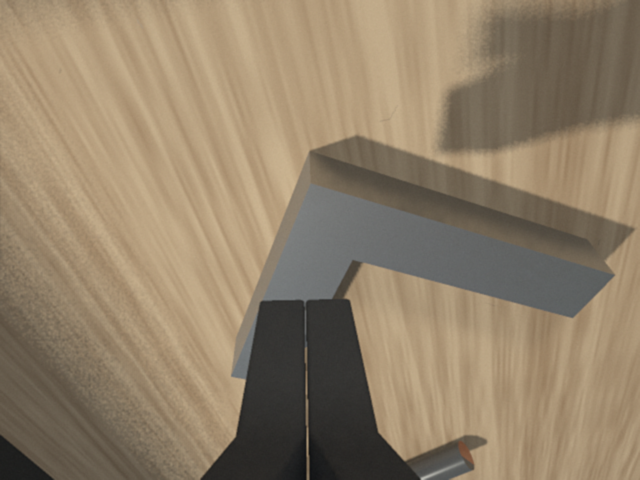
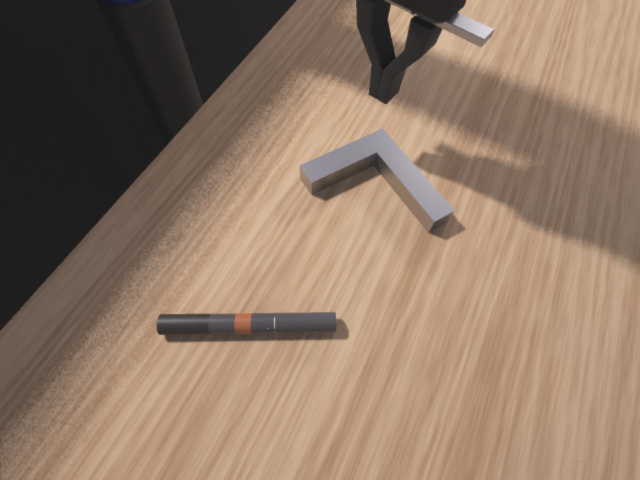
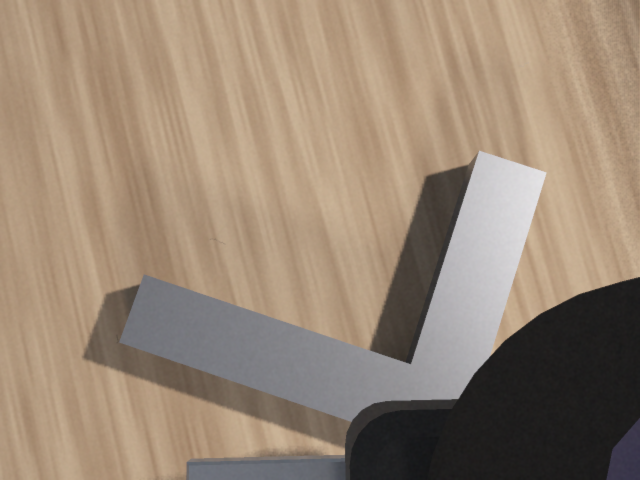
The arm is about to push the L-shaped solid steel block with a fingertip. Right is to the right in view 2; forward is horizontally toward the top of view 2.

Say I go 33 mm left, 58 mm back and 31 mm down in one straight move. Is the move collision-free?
Yes
